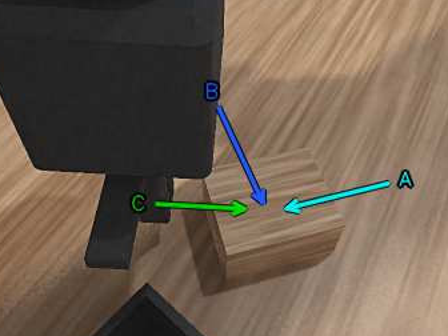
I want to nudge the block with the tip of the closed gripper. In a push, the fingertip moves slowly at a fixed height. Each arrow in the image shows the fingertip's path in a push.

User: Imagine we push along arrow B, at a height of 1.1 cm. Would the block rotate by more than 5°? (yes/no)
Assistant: no
